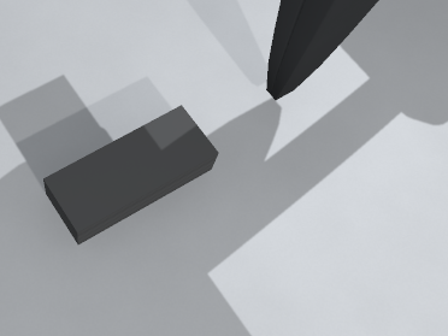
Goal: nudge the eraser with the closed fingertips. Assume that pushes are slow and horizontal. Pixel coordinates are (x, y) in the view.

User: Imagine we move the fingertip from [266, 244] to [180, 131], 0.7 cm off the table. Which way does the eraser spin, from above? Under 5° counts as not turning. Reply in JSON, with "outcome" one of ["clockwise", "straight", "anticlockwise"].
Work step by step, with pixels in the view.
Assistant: In the view, it goes mostly up.
The center of mass is at [130, 173].
The push's line passes right of the center of mass.
Pushing up, right of the center of mass, turns it counterclockwise.
Answer: {"outcome": "anticlockwise"}
